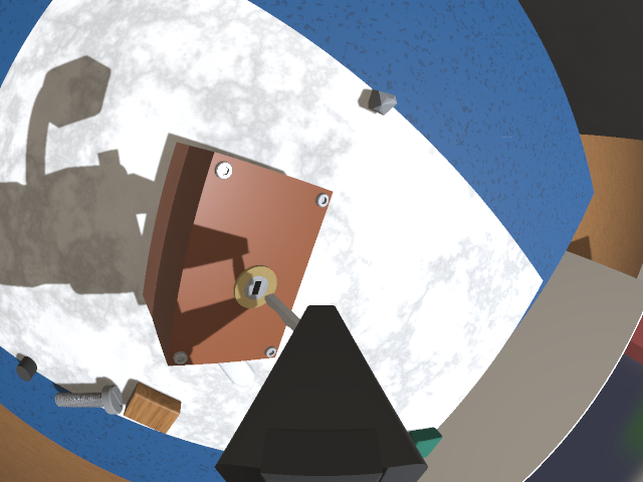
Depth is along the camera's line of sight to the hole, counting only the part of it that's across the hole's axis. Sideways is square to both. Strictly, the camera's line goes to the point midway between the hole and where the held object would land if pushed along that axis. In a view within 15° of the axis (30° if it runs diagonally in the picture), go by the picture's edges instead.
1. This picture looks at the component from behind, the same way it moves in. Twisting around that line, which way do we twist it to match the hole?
Clockwise.

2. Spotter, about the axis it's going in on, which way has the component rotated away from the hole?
Counterclockwise

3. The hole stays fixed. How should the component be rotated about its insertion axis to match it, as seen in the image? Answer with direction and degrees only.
clockwise 25 degrees

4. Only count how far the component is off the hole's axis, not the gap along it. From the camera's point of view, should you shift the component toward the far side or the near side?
The far side

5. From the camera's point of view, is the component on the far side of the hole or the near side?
The near side
